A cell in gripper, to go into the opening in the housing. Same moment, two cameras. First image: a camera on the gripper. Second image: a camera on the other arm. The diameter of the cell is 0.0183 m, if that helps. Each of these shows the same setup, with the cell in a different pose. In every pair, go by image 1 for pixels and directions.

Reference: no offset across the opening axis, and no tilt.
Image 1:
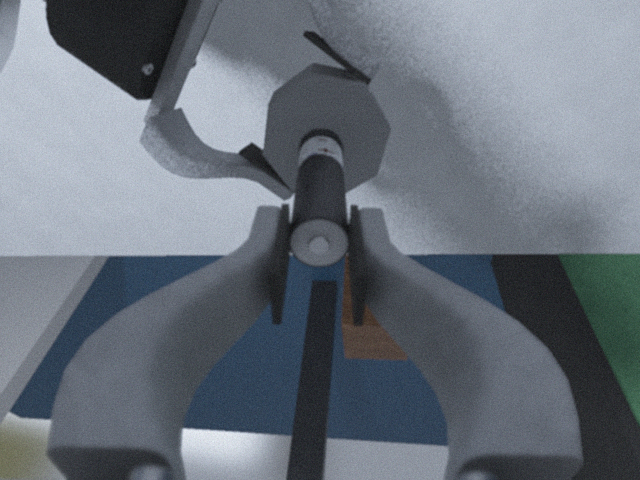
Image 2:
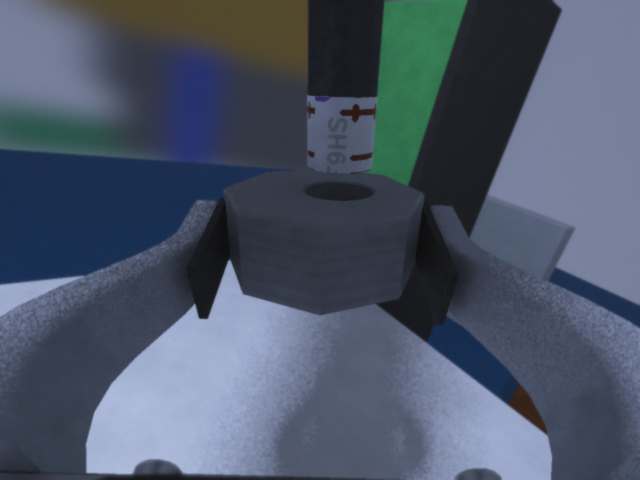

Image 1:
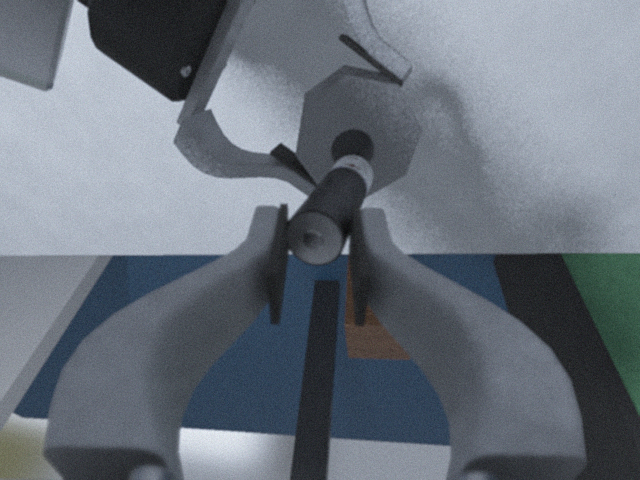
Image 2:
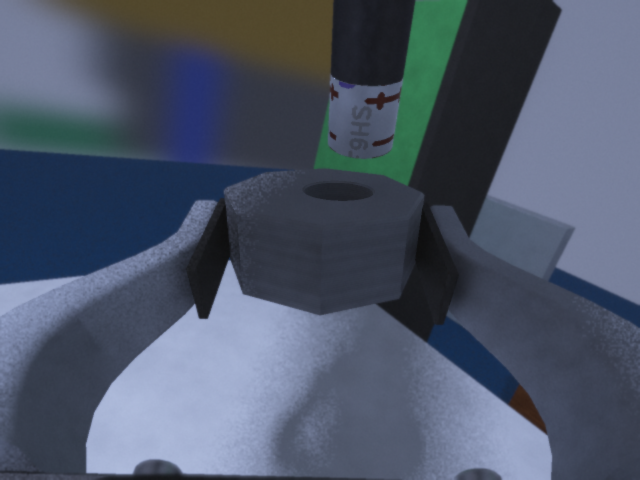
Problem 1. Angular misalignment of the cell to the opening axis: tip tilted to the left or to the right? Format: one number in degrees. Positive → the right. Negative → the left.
12

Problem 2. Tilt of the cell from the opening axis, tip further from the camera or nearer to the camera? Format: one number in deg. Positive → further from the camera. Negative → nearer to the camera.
11

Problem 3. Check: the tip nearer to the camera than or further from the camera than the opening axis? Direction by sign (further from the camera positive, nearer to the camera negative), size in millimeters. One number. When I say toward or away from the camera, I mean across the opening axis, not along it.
6.2

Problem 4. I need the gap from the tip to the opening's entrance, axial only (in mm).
12.6 mm

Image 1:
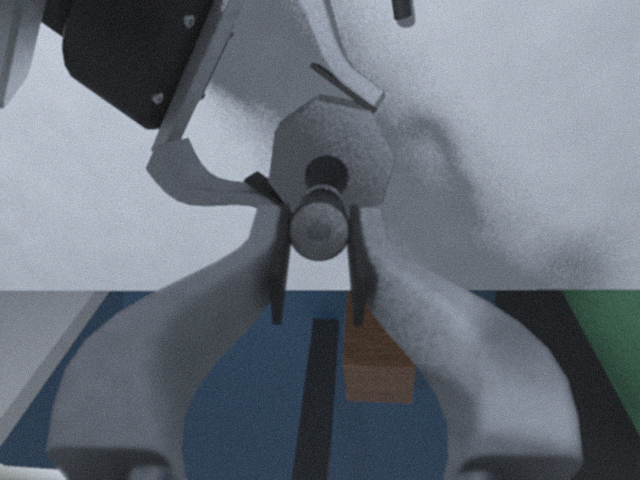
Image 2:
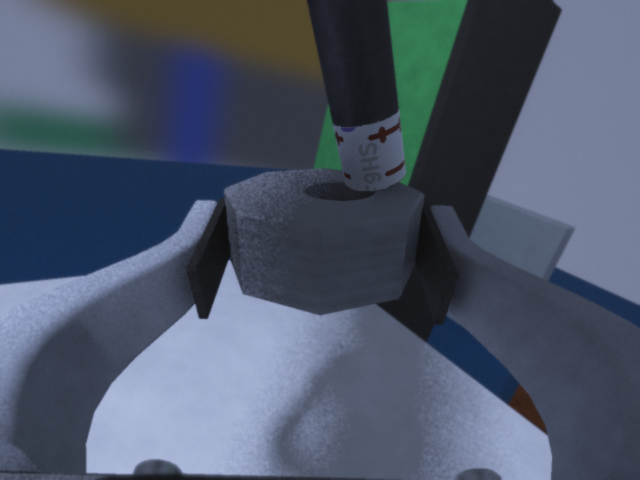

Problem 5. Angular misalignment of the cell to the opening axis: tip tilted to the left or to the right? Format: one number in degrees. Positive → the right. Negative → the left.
1

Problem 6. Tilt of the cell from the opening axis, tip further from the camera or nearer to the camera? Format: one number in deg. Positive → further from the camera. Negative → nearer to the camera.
17

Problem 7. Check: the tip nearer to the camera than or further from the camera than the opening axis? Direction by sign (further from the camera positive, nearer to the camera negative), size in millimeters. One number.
12.1

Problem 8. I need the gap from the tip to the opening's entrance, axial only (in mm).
2.6 mm

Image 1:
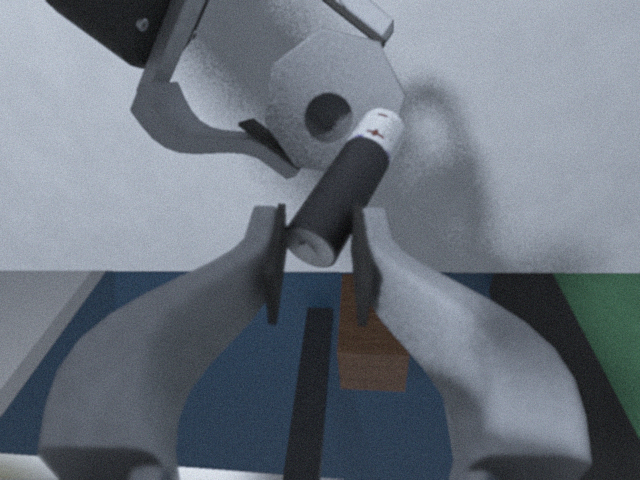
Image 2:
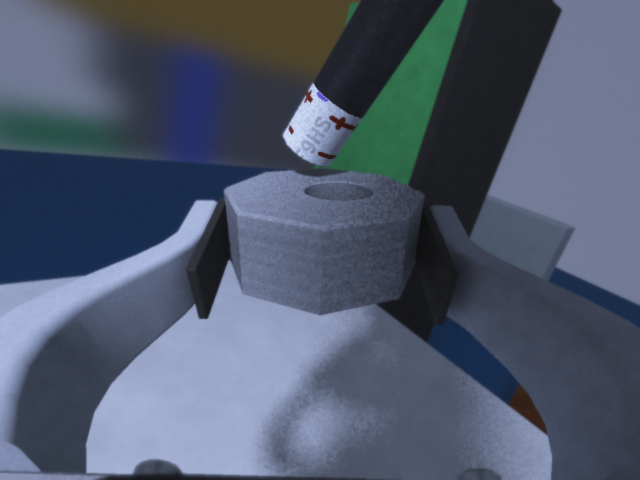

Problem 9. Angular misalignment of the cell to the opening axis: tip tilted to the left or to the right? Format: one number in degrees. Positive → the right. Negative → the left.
26

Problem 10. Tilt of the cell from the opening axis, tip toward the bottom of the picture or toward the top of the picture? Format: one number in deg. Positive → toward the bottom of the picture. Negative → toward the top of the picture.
-19

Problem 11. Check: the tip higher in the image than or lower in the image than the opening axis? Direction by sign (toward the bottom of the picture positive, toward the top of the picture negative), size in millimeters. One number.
2.2

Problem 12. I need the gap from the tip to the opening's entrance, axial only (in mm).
7.9 mm
